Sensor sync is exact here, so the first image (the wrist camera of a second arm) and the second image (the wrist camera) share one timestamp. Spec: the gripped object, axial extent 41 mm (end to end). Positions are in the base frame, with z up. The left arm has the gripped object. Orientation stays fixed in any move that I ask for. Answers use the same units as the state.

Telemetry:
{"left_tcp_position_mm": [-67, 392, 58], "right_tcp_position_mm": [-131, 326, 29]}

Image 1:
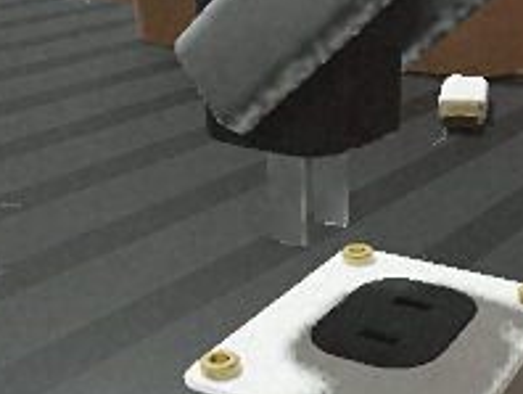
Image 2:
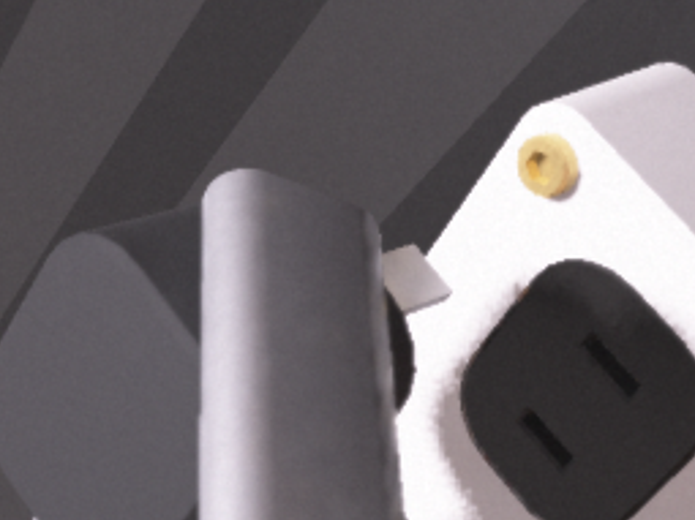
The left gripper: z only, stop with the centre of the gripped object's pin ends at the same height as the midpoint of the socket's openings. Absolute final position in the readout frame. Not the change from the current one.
[-67, 392, 46]
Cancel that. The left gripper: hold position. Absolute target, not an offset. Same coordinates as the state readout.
[-67, 392, 58]
